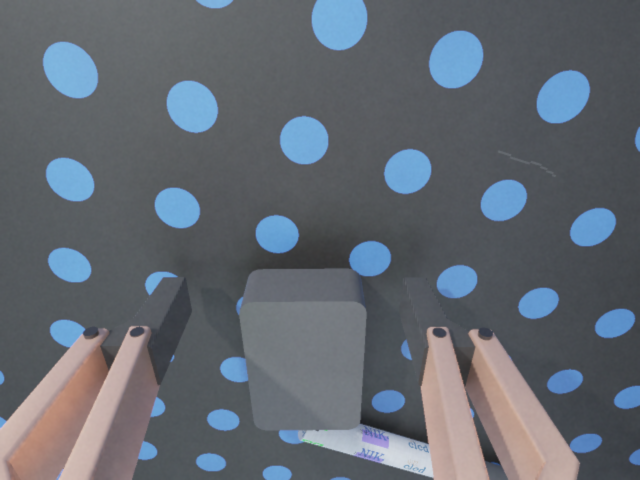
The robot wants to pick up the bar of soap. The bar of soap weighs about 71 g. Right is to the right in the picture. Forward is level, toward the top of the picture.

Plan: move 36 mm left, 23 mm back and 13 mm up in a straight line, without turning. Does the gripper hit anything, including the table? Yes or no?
Yes
